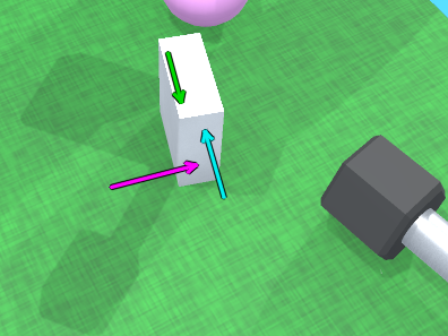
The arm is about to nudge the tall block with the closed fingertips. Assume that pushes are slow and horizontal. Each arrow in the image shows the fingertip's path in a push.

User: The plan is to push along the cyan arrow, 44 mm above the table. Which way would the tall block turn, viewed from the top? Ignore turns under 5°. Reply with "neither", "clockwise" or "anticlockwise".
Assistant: neither
